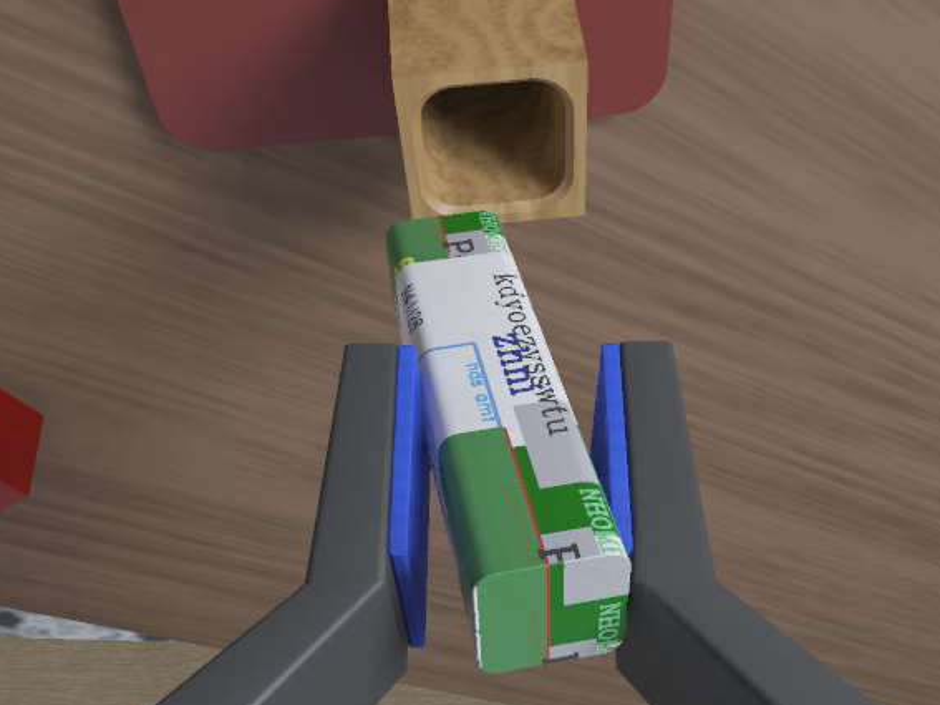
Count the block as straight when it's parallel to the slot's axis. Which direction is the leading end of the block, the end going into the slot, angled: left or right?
left
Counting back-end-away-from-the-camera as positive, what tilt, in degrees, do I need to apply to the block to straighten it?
9.4 degrees
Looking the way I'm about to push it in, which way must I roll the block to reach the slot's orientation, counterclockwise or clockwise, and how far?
Counterclockwise, 2.5°.
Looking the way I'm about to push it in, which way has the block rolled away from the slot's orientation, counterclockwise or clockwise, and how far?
Clockwise, 2.5°.
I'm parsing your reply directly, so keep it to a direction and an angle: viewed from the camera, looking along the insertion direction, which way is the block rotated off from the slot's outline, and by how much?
clockwise 2.5°
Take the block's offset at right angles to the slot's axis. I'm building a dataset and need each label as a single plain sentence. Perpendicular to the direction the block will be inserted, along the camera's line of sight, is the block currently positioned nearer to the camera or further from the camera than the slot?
It is positioned further from the camera.
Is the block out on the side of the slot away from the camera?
Yes
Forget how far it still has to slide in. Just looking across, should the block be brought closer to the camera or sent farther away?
closer
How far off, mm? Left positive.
8.2 mm
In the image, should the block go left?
No
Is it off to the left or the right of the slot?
left
